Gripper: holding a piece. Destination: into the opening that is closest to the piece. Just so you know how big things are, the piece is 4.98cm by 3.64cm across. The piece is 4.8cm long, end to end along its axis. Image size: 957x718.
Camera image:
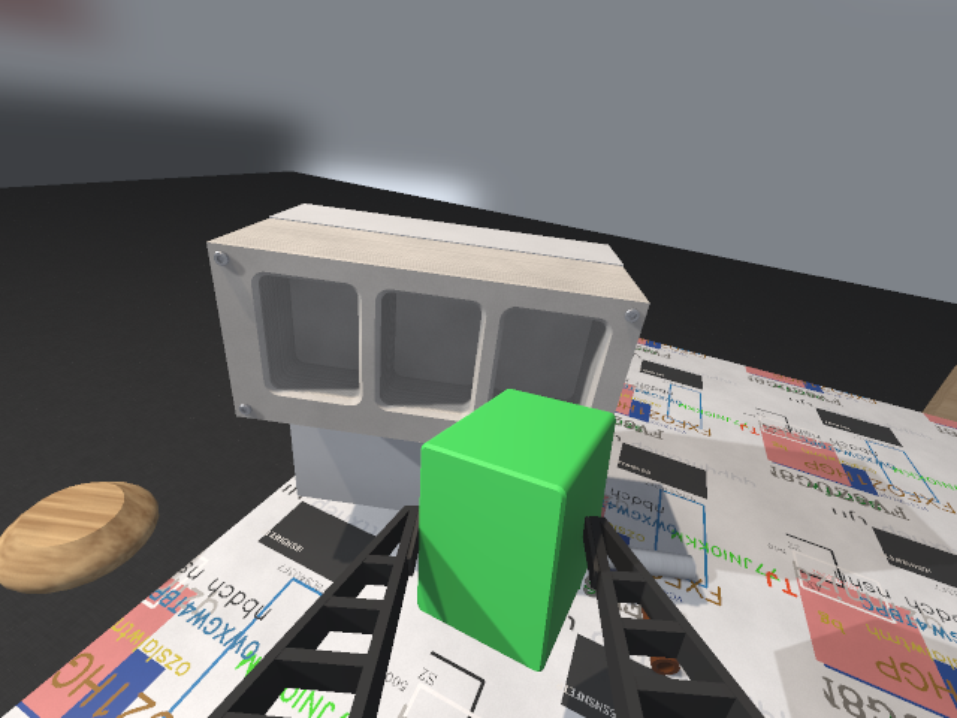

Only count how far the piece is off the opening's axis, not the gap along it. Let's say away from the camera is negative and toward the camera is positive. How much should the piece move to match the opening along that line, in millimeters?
+6.1 mm
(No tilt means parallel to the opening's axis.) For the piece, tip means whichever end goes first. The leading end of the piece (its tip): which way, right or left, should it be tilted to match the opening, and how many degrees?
Left, 22°
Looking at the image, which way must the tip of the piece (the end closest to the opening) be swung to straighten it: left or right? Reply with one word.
left
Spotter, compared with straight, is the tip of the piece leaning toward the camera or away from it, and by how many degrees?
Away from the camera, 16°
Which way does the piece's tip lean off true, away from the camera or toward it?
Away
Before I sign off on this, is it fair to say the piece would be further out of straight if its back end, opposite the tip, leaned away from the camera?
No
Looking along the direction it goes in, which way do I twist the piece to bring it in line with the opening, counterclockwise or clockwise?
Twist it 7° clockwise.
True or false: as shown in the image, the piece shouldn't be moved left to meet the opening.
True
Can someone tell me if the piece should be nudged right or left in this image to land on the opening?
It should be nudged right.
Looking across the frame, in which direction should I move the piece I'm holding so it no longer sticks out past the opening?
To the right.
